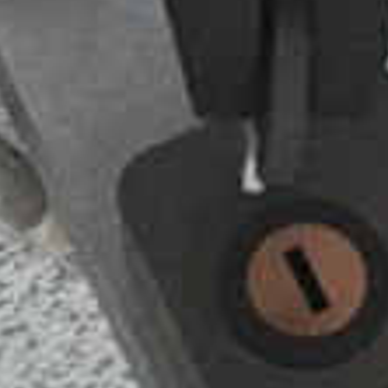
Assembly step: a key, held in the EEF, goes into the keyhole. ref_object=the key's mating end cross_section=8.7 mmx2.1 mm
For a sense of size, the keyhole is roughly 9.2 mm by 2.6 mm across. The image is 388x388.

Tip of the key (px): (251, 163)
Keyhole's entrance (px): (306, 279)
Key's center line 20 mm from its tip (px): (265, 100)
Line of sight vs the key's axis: 20°
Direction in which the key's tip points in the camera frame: [-0.09, 0.18, 0.98]
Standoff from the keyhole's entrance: 15 mm
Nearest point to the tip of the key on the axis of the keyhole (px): (313, 237)
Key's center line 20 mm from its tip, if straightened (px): (254, 89)
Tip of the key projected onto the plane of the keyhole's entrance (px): (248, 210)
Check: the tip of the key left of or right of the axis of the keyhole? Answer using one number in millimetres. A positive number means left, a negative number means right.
8
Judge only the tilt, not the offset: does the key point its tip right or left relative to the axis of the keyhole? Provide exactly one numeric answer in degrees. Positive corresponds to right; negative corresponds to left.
-4
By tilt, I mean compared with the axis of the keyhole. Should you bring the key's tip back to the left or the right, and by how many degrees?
The right, 4°
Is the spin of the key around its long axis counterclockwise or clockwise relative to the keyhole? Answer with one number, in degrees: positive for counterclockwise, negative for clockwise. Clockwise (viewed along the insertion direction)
-25
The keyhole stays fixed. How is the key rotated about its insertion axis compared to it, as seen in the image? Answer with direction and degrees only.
clockwise 25 degrees
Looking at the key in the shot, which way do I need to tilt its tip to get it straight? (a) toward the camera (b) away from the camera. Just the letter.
a
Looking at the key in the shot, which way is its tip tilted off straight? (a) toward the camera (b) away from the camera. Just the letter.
b
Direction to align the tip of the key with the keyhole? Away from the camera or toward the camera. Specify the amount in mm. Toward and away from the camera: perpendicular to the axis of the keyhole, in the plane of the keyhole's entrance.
Toward, 8 mm
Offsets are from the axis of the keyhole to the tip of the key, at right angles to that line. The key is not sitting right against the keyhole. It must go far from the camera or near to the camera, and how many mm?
Near to the camera, by 8 mm.
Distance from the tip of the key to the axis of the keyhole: 12 mm
